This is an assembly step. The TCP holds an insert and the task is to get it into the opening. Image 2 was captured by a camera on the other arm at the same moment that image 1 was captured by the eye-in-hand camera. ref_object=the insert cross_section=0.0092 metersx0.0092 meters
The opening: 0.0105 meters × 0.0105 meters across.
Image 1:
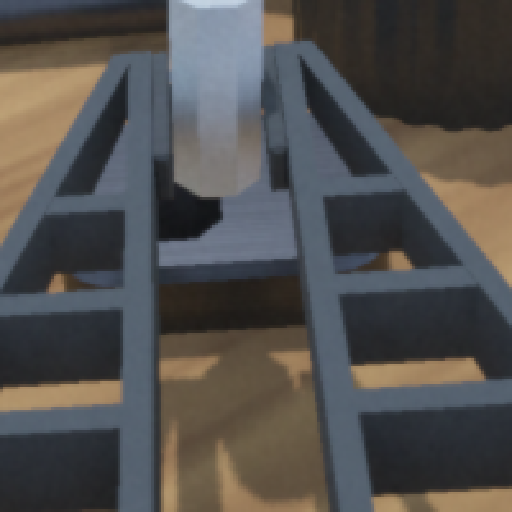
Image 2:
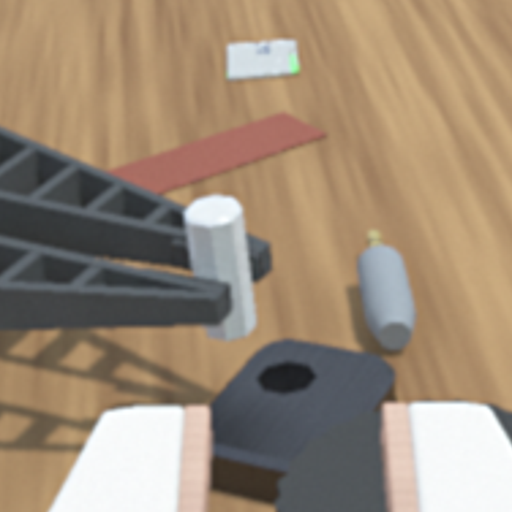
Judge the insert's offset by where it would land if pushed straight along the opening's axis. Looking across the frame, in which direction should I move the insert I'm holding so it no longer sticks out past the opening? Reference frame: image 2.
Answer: To the right.
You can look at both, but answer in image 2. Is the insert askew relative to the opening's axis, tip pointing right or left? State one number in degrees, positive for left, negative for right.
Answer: -1
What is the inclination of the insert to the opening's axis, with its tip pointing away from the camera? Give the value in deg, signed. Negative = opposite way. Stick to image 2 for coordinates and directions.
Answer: 3
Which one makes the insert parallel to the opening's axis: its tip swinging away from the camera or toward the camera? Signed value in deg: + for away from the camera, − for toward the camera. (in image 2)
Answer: -3
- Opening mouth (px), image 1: (177, 210)
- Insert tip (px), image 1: (216, 172)
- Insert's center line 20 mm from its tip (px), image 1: (215, 18)
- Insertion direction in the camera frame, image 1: [0.08, 0.82, 0.56]
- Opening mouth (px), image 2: (286, 377)
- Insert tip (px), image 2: (229, 328)
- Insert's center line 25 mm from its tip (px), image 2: (212, 208)
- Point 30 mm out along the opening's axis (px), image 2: (273, 235)
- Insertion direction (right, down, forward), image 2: [0.08, 0.86, 0.51]
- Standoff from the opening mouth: 12.1 mm
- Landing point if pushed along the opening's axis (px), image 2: (235, 383)
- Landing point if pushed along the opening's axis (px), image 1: (222, 254)
